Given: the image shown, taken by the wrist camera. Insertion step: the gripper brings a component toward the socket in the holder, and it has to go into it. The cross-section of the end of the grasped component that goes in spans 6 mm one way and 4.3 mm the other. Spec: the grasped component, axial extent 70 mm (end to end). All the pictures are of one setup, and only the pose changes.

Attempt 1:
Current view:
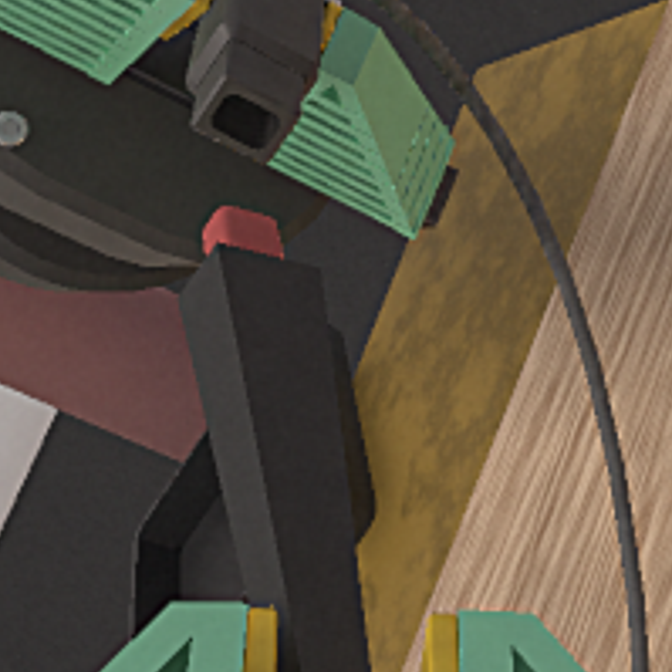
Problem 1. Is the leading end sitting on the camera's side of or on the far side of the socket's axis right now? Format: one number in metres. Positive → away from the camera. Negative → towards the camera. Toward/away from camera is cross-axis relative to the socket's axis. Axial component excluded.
-0.002
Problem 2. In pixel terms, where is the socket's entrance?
(245, 122)
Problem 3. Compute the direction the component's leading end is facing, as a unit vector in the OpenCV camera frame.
[-0.22, -0.66, 0.72]
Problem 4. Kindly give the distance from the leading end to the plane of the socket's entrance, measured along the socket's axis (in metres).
0.021

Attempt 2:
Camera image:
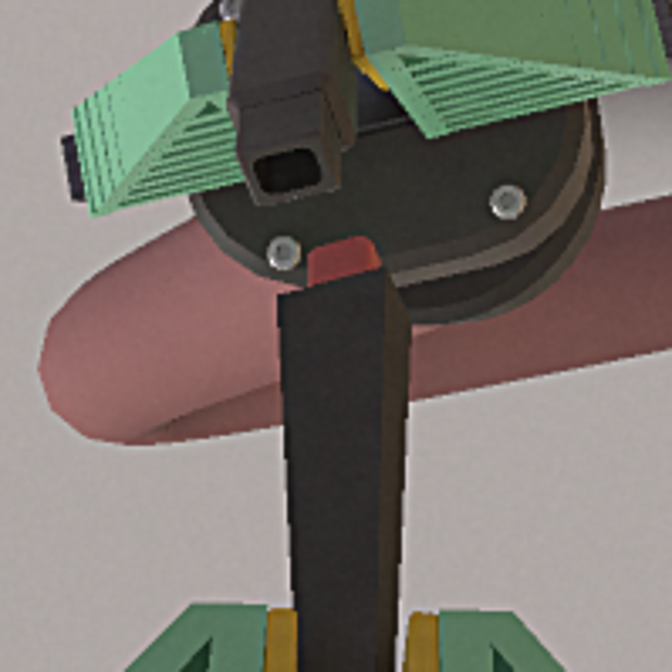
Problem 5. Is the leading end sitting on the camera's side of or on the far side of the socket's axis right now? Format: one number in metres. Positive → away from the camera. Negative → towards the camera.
-0.002
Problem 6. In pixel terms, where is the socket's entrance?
(287, 171)
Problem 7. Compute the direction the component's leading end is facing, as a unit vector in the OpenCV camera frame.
[-0.05, -0.59, 0.81]
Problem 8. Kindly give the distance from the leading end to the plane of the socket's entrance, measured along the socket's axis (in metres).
0.016

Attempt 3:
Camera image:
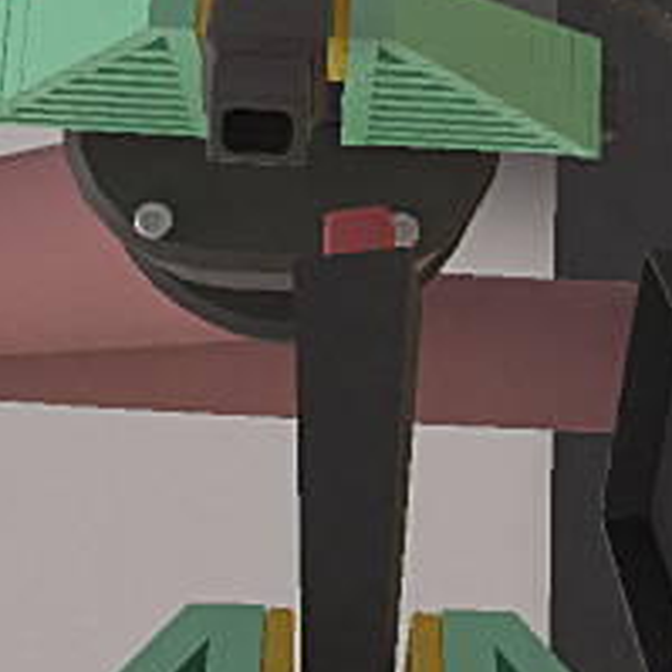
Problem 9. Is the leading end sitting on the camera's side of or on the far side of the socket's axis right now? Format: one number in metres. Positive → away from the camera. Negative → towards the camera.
0.004
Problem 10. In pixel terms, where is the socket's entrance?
(257, 131)
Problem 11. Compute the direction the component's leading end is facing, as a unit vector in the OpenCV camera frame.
[-0.01, -0.66, 0.75]
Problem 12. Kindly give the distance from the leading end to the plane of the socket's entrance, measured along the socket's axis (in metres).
0.008

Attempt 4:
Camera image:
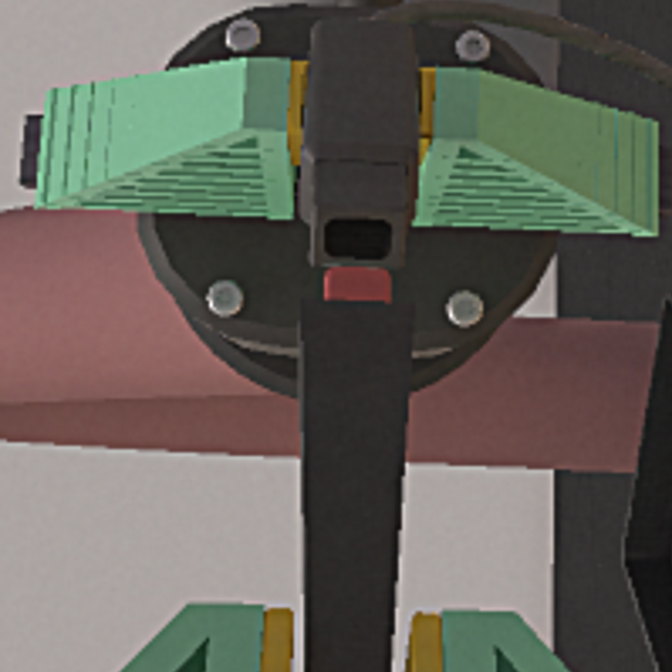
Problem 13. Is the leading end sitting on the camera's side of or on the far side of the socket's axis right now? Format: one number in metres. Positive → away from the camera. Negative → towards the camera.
0.000
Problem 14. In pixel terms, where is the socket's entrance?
(358, 238)
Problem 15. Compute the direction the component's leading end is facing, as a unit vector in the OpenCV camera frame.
[-0.03, -0.53, 0.85]
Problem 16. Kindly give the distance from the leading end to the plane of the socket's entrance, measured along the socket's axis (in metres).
0.007

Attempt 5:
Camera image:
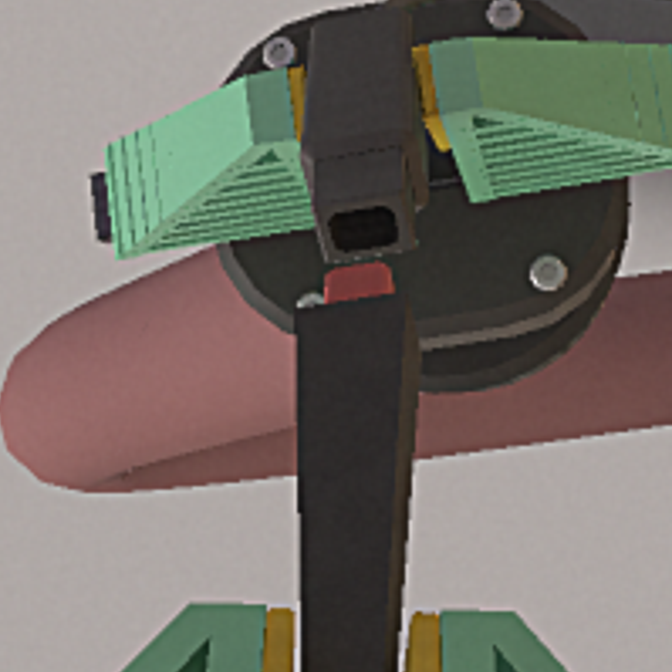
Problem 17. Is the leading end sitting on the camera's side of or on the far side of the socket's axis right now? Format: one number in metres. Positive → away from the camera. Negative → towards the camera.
0.000
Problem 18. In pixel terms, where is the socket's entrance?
(363, 229)
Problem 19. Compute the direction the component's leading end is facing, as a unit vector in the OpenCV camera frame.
[-0.02, -0.53, 0.85]
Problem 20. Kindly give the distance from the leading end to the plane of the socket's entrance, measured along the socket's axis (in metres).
0.008

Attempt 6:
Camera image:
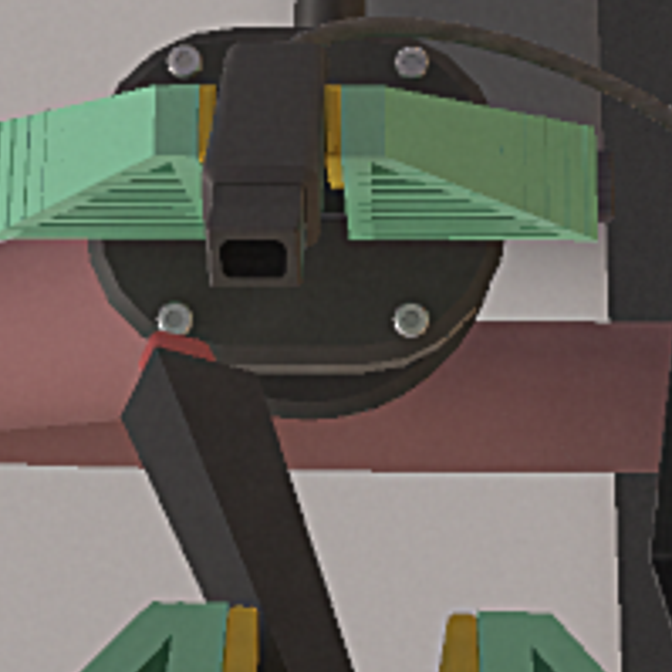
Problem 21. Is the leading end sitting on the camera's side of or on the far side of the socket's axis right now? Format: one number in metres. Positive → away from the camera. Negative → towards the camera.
0.003
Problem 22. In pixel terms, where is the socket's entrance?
(253, 259)
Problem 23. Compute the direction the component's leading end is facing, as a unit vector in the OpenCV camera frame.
[-0.36, -0.37, 0.86]
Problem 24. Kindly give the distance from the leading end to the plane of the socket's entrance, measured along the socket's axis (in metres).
0.012

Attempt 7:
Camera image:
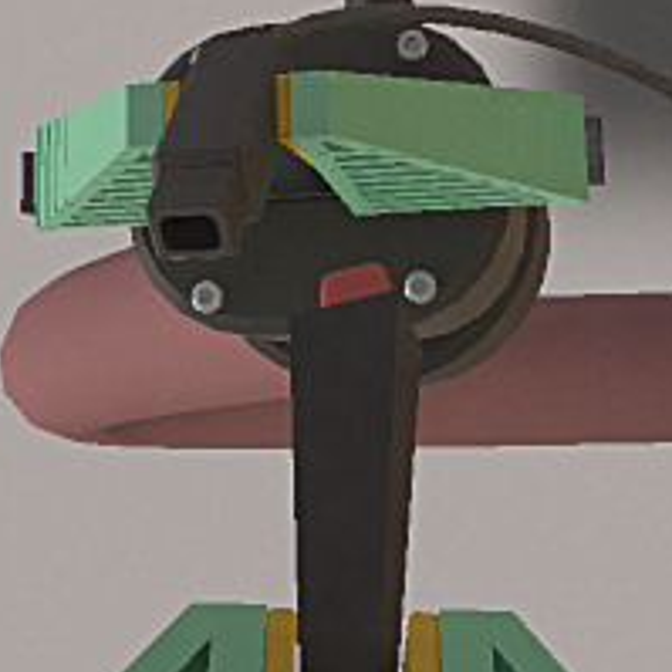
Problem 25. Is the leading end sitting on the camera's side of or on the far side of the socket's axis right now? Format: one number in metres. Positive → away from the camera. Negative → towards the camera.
-0.017
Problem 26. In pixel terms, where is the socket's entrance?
(190, 233)
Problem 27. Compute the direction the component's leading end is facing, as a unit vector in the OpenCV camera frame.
[-0.03, -0.53, 0.85]
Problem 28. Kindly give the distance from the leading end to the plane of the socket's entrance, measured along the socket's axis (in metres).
0.021
